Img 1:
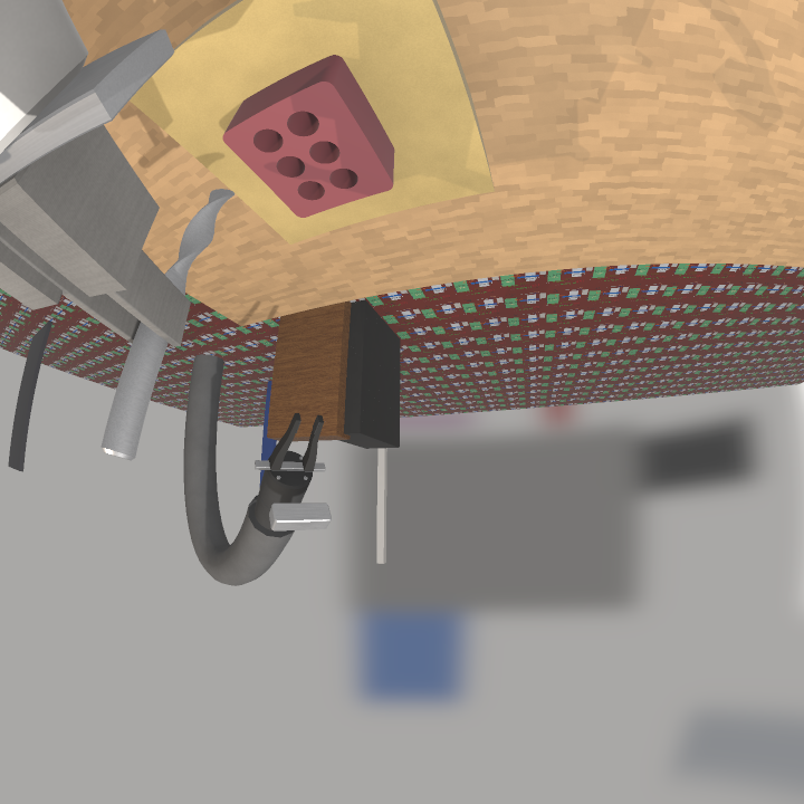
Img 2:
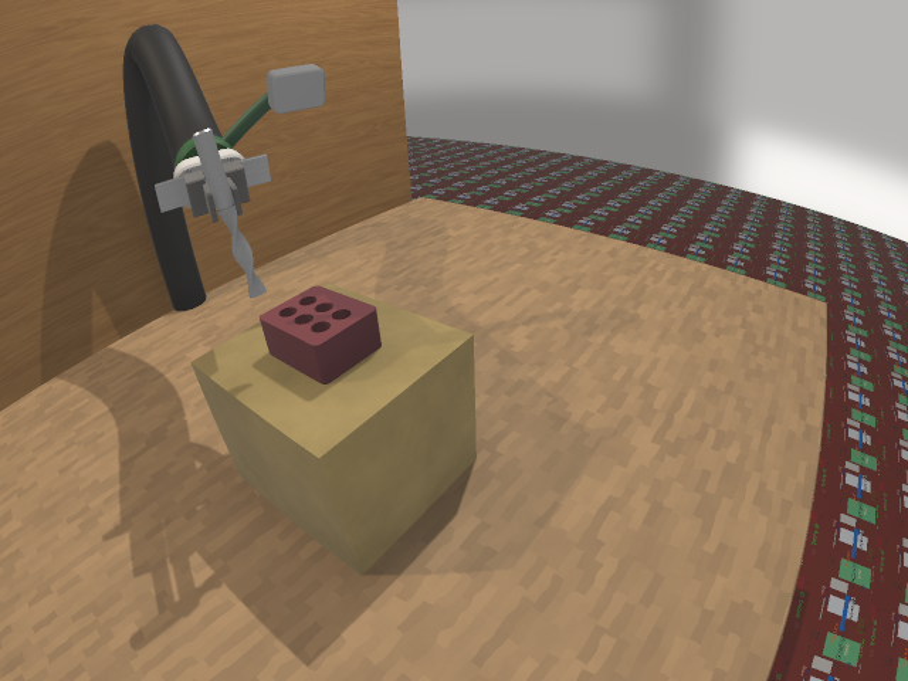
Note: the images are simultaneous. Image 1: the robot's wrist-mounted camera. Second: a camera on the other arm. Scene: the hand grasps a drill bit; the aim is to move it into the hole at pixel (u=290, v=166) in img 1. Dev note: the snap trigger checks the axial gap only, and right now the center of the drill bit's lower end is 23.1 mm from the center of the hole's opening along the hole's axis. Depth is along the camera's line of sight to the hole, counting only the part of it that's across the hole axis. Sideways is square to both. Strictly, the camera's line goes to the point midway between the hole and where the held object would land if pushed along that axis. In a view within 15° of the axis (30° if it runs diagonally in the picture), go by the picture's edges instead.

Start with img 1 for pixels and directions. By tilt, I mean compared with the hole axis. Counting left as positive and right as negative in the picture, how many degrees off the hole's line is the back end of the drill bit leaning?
7°
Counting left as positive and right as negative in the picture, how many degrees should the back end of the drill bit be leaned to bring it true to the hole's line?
-7°
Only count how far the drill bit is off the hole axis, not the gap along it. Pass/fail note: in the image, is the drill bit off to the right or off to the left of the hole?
Off to the left
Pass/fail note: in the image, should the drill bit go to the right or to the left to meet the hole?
To the right
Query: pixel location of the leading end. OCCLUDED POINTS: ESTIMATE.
[222, 193]
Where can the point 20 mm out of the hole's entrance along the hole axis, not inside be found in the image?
[282, 195]
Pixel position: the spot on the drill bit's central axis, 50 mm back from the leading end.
[172, 288]
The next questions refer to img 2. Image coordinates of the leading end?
[258, 294]
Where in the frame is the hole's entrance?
[303, 319]
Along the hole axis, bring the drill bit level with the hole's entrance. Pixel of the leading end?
[266, 325]
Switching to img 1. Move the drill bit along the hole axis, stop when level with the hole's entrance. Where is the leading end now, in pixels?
[236, 160]
